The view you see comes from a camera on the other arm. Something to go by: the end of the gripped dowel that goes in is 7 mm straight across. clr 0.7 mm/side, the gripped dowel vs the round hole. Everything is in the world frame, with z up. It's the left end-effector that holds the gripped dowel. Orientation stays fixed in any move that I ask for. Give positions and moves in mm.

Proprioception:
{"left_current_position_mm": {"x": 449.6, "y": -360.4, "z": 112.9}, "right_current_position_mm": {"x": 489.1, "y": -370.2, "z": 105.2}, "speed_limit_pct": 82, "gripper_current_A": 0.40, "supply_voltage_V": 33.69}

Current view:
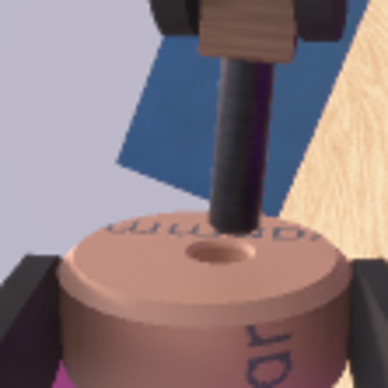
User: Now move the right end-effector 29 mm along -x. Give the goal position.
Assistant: {"x": 460.1, "y": -370.2, "z": 105.2}
